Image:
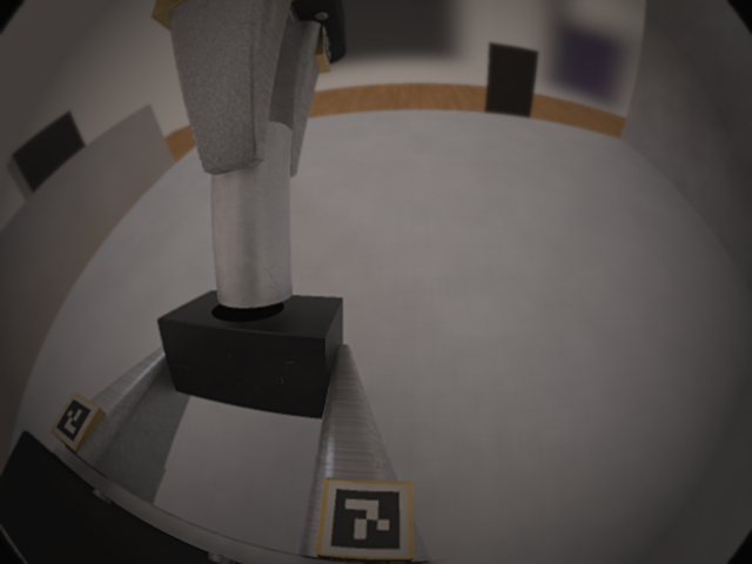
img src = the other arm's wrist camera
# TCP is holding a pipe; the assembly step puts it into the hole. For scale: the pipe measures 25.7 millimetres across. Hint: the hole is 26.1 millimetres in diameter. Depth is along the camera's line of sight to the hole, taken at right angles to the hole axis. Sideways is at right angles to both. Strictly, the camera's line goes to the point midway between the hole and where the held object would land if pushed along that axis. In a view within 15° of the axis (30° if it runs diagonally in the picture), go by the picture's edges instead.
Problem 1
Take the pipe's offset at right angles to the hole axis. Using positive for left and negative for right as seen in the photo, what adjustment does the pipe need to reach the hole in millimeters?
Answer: +3.1 mm

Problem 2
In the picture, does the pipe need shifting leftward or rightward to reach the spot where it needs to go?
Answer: It needs shifting leftward.

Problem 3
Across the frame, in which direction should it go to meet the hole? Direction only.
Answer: left

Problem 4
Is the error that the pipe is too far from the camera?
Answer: No

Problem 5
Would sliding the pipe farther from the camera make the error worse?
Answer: No

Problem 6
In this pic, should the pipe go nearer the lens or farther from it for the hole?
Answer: Farther
